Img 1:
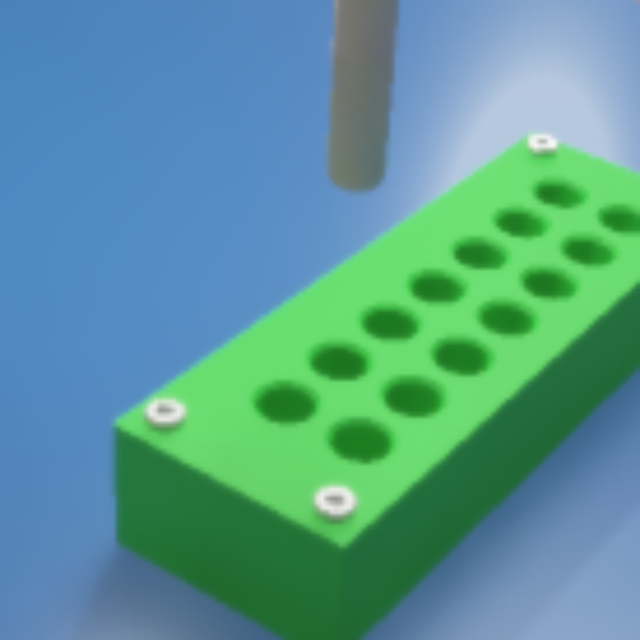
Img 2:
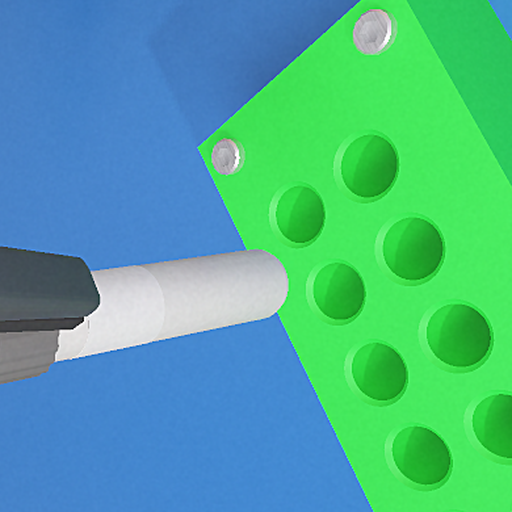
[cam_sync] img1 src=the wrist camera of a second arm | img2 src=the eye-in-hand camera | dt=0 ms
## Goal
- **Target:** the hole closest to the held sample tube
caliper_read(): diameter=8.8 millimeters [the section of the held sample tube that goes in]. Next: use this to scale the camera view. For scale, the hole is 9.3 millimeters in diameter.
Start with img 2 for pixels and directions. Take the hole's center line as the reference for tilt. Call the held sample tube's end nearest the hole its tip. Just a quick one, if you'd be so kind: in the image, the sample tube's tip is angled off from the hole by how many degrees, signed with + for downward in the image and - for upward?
+2°

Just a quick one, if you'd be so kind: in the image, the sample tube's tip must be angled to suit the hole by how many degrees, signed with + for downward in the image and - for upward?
-2°
